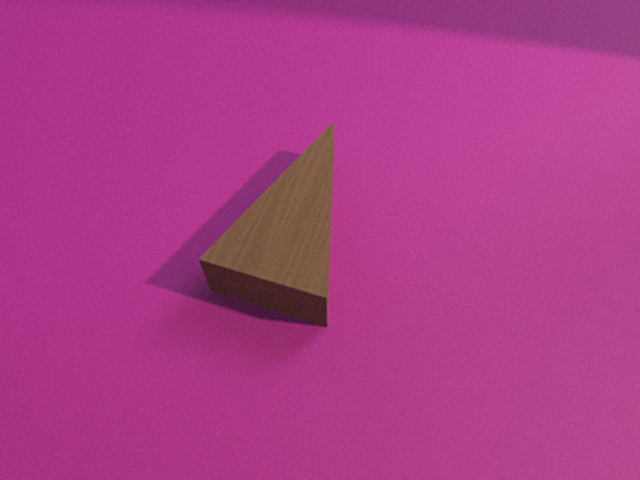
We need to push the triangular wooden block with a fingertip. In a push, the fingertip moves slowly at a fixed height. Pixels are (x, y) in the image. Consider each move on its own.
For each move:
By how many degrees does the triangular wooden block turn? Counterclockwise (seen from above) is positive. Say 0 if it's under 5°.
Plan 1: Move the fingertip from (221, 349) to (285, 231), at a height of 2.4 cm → 0
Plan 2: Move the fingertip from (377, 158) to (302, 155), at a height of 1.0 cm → 26
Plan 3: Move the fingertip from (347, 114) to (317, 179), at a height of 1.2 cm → 0
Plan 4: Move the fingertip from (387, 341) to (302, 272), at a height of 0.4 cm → -31
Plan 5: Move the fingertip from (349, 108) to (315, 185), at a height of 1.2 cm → 0
